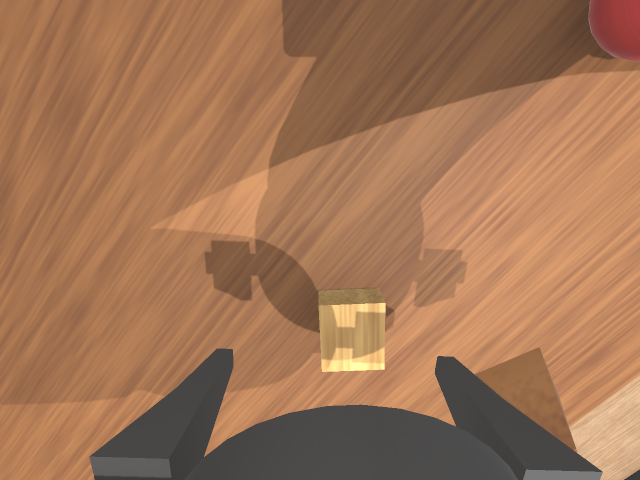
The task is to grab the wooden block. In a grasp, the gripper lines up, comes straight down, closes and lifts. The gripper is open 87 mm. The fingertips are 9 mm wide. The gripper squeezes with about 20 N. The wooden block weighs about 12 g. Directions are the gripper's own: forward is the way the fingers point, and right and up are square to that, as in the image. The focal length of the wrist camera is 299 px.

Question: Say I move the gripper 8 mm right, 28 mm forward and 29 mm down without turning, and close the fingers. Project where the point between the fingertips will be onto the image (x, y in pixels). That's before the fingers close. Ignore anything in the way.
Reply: (345, 372)

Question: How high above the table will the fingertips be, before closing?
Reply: 11 mm

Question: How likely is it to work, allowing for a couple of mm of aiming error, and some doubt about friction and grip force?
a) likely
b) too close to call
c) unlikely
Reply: c

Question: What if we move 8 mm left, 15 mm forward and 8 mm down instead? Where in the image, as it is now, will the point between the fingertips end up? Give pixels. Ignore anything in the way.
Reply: (316, 353)

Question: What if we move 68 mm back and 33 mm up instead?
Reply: (363, 454)

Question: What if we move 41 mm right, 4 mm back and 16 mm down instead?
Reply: (428, 401)

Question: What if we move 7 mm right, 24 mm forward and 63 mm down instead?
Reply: (339, 427)

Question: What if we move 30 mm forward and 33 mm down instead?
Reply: (329, 375)

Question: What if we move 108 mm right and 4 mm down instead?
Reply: (581, 377)
